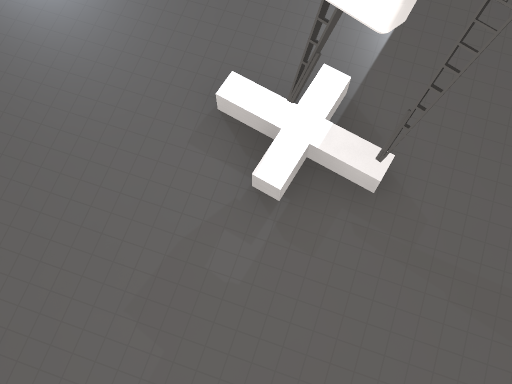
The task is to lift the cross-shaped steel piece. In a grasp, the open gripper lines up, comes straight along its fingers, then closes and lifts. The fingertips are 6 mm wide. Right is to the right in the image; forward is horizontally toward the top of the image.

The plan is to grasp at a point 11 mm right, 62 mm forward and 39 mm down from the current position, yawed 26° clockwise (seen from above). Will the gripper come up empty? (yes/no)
yes
